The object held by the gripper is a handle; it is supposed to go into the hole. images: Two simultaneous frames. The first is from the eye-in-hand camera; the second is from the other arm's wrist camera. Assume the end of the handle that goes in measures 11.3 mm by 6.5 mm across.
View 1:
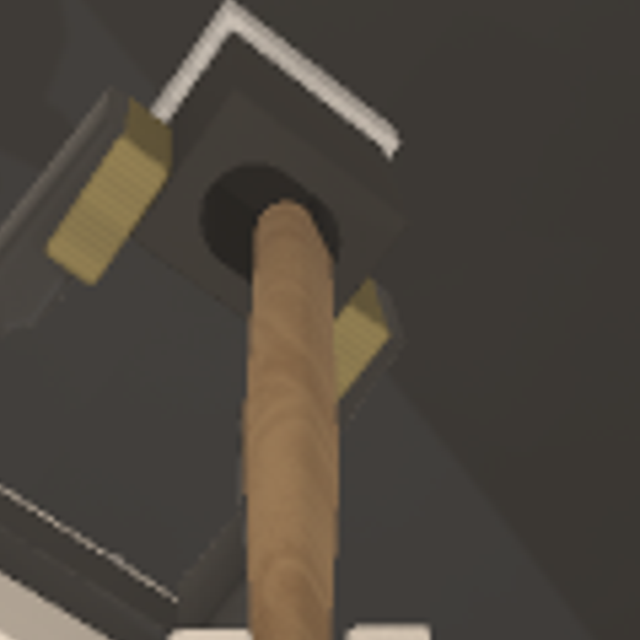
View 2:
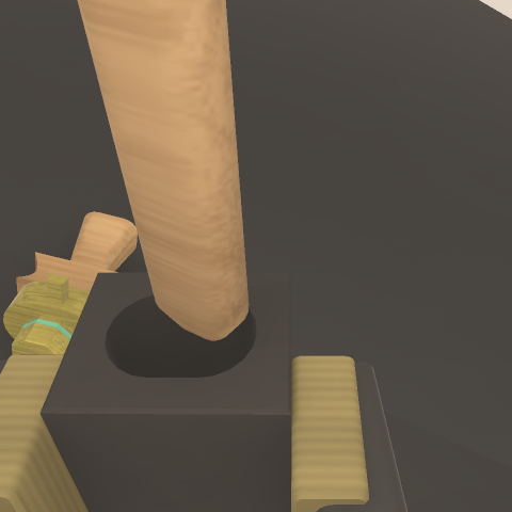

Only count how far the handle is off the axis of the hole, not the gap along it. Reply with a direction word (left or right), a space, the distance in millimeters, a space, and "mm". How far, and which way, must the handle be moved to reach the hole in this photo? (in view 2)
left 3 mm
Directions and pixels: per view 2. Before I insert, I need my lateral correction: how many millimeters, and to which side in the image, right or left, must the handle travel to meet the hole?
3 mm, left
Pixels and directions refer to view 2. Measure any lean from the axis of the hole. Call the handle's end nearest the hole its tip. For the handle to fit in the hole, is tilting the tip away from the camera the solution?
No
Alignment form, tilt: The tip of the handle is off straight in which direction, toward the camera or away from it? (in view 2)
The tip is off straight by 4.6° away from the camera.
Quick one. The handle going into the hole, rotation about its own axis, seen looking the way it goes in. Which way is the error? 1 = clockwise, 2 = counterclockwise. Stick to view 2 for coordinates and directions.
1
